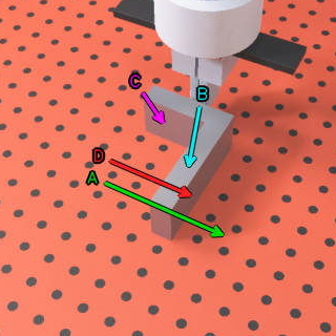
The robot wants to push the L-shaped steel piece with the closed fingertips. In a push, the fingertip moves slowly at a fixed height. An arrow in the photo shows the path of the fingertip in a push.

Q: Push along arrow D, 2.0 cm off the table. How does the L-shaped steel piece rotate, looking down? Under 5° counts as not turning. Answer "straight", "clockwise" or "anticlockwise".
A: anticlockwise
